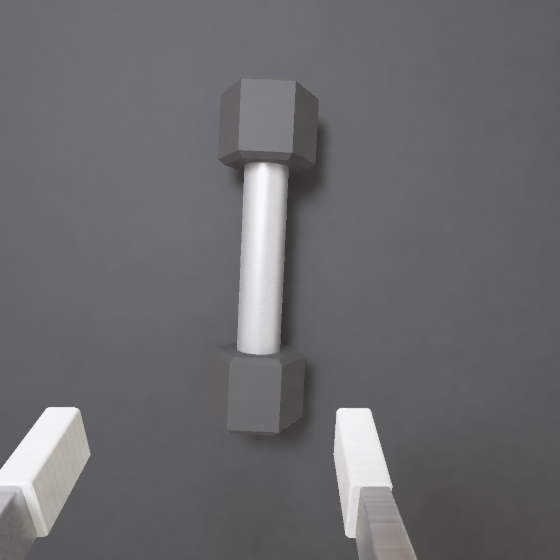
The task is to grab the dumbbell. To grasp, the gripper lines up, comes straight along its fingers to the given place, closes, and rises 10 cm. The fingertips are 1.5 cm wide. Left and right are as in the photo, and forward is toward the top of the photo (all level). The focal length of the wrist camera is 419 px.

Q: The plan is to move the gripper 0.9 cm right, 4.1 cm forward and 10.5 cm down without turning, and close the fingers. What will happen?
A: It slips out of the fingers as they lift.
